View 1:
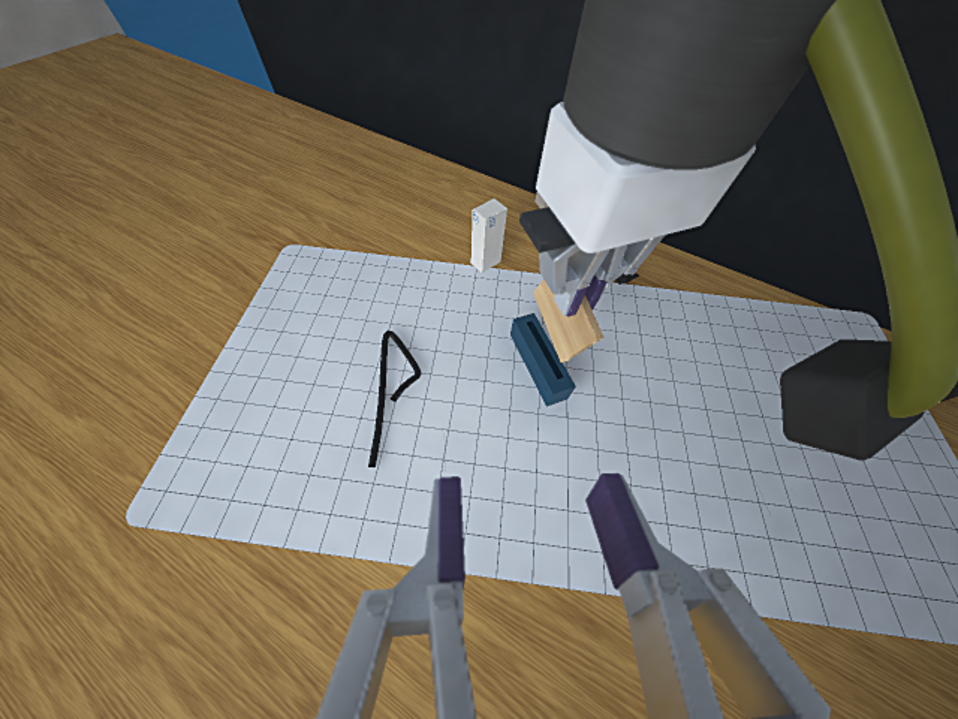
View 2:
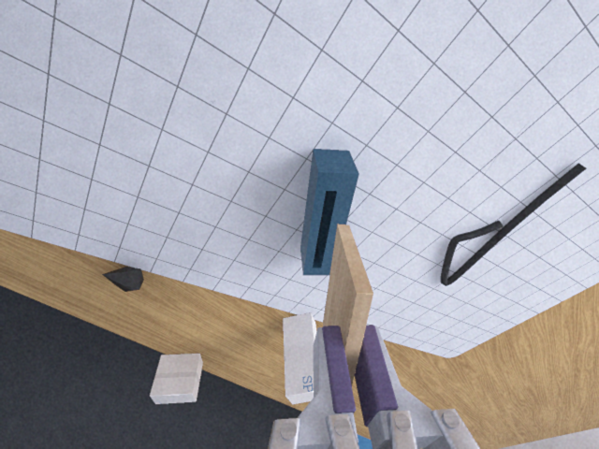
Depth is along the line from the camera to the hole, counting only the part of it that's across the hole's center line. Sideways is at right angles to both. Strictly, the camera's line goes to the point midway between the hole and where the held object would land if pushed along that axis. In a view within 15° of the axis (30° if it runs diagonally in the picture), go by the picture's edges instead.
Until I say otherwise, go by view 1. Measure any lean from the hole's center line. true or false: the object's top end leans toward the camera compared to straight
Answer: true
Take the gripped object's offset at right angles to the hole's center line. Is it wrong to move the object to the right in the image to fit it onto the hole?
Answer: No
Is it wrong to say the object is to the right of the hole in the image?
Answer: Yes
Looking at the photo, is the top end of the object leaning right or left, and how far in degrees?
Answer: Right, 14°
